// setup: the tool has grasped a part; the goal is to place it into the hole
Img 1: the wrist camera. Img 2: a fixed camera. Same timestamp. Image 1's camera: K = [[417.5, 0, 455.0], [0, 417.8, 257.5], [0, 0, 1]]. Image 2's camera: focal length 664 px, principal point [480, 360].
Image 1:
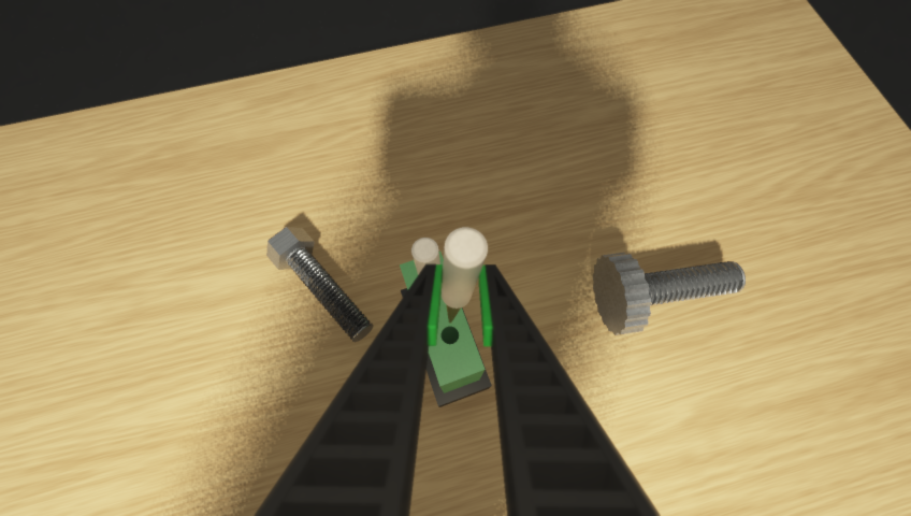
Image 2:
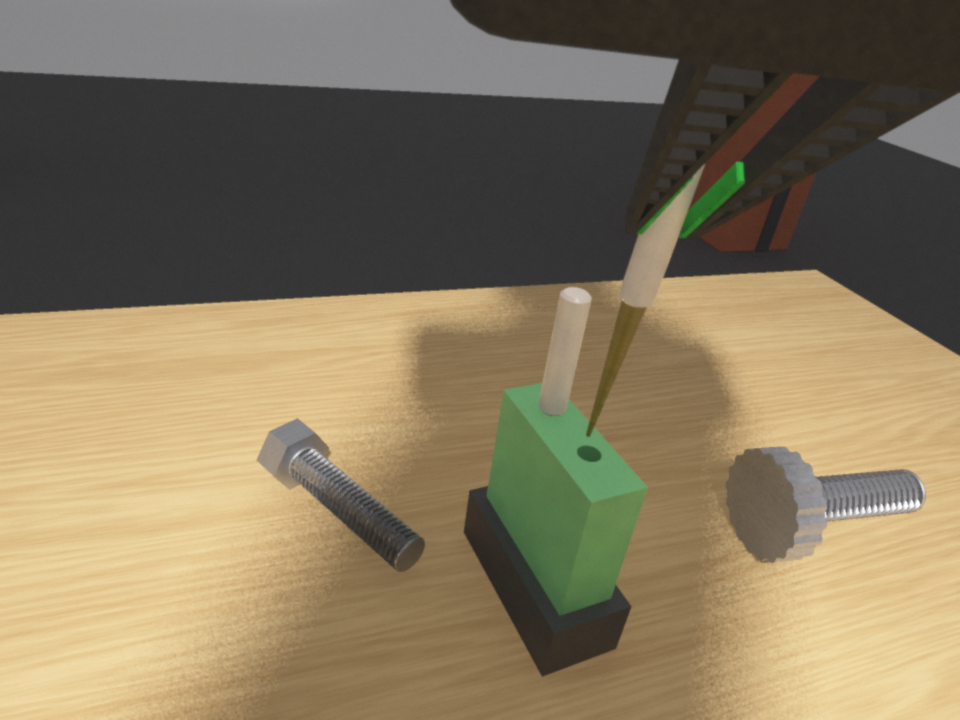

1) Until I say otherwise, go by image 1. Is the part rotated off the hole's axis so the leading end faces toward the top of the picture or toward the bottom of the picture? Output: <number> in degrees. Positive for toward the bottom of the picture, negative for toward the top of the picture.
-2
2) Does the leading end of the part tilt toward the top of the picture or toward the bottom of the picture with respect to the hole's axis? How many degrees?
Up, 2°
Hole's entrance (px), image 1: [449, 335]
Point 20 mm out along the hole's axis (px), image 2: [602, 404]
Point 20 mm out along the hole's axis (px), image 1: [448, 326]
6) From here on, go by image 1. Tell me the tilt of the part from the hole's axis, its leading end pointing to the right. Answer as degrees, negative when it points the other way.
-3
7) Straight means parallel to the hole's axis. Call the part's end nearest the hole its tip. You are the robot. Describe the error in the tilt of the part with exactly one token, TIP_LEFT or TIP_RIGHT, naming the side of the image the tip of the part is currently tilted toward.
TIP_LEFT
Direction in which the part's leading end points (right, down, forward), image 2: [-0.17, 0.81, 0.56]
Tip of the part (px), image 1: [450, 321]
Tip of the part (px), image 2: [588, 435]
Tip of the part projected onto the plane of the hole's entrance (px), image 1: [450, 323]
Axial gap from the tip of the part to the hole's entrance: 3.1 mm
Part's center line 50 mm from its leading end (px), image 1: [456, 294]
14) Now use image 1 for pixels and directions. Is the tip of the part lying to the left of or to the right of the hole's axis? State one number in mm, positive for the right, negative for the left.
0.2
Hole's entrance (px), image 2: [589, 453]
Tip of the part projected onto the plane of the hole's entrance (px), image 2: [586, 442]
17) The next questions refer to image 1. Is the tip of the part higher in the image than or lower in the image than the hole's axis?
Higher
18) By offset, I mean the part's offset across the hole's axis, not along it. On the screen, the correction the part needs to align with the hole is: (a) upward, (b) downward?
(b) downward
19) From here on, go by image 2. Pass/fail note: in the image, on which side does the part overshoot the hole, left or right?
Left
